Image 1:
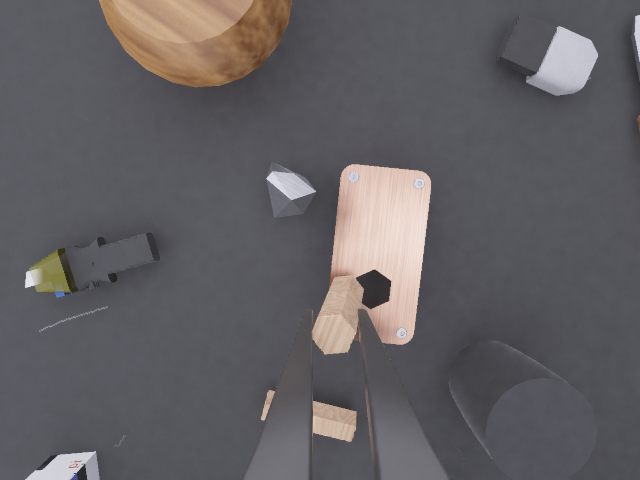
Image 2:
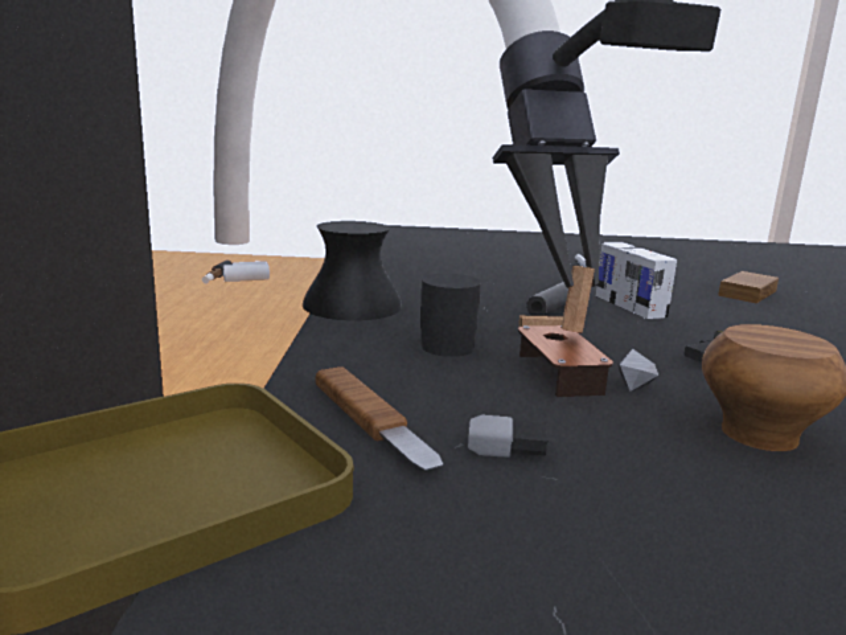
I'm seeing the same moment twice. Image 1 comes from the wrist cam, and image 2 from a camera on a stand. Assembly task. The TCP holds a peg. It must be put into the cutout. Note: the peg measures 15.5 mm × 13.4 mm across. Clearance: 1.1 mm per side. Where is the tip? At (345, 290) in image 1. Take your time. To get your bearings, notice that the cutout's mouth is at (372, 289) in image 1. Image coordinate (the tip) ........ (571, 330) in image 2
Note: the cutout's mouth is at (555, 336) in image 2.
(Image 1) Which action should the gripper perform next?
Tilt the peg's back end 9° right and 8° up in the image, pivoting on its tip. Twist it 15° counterclockwise, as seen from its back end. Shift the peg 12 mm right. Then guide it straight in.
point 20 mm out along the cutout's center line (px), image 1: (379, 299)
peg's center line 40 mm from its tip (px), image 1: (334, 329)
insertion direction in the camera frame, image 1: [0.00, -0.07, 1.00]
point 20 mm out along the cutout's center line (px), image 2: (558, 308)
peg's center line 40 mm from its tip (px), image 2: (582, 273)
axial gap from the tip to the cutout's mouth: 4 mm
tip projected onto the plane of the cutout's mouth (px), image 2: (571, 335)
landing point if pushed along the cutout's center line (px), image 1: (345, 289)
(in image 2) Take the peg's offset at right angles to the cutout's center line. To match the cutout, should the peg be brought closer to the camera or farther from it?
Closer
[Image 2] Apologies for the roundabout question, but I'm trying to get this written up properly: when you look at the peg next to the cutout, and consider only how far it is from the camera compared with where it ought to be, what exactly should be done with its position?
Move it closer to the camera
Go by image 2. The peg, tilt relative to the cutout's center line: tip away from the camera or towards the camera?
towards
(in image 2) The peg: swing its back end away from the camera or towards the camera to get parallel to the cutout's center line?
towards
